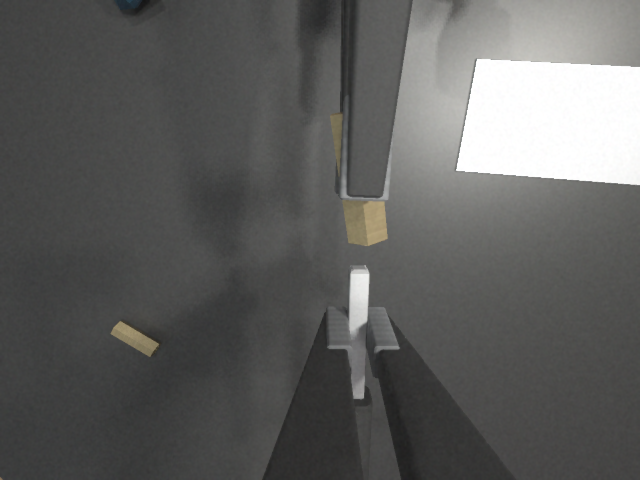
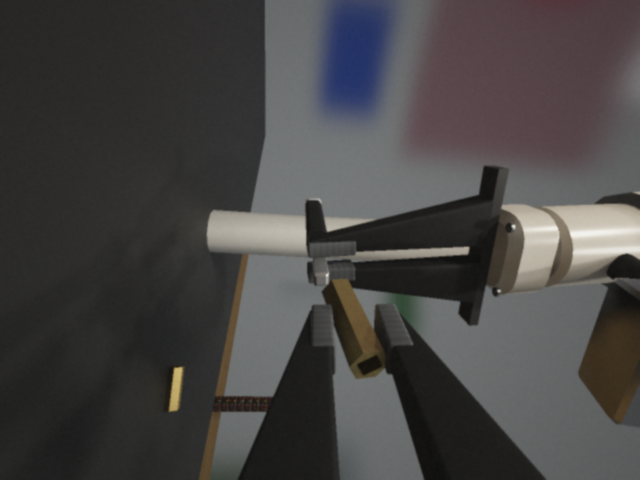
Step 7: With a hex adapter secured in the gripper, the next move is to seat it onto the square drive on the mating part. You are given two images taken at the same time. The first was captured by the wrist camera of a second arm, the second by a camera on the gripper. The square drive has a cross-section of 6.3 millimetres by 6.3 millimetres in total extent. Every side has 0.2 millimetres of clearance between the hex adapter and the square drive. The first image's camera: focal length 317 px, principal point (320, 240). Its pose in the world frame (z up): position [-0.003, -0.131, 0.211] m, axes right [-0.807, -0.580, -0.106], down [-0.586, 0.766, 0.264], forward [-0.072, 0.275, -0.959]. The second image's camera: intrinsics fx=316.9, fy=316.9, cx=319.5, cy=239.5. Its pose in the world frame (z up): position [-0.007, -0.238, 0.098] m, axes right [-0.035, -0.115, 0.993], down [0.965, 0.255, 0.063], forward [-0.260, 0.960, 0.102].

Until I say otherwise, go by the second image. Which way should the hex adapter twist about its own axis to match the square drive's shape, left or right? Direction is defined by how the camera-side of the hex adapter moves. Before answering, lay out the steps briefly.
Across its leading end, its midline runs from (324, 296) to (350, 284)
Matched to the square drive, that would run from (323, 292) to (350, 288)
So it's rolled about 23° left
Answer: right
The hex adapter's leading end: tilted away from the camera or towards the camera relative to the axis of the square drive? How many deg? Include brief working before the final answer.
Leading end at (337, 290)
30 mm back along its center line: (363, 350)
If it were straight, that would be at (346, 339)
The difference has a component of 15.4 px away from the camera
At about 2.63 px/mm, that's 15.4 / 2.63 = 5.9 mm
Its tail end leans asin(5.9 / 30) = 11° that way, so its leading end points towards the camera
Answer: towards, 11°
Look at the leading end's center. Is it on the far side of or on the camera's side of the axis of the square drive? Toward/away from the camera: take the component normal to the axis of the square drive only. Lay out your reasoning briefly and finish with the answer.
The second image: leading end at (337, 290), square drive at (321, 280)
The first image: leading end at (367, 237), square drive at (358, 267)
Let g be the gap along the axis, d the offset away from the second image's camera, and s the offset to the right in the second image
s ≈ 5.8 mm
In the second image it looks 4.5 mm out along the axis: 0.47 g + 0.88 d - 0.04 s = 4.5
In the first image it looks 9.2 mm out along the axis: 0.95 g - 0.08 d - 0.31 s = 9.2
Solving: g = 11.5 mm, d = -0.8 mm
Answer: camera's side
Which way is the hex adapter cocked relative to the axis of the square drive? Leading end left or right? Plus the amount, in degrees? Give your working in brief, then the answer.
Leading end at (337, 290)
30 mm back along its center line: (363, 350)
If it were straight, that would be at (346, 339)
The difference has a component of 15.1 px right
At about 3.23 px/mm, that's 15.1 / 3.23 = 4.7 mm
Its tail end leans asin(4.7 / 30) = 9° that way, so its leading end points left
Answer: left, 9°
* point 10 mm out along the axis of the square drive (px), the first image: (360, 237)
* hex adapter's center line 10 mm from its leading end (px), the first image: (364, 205)
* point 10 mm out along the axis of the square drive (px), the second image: (322, 292)
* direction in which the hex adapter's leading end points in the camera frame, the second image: [-0.23, -0.50, 0.84]
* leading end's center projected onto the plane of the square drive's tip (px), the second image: (334, 276)
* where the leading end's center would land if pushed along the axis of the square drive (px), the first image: (366, 273)
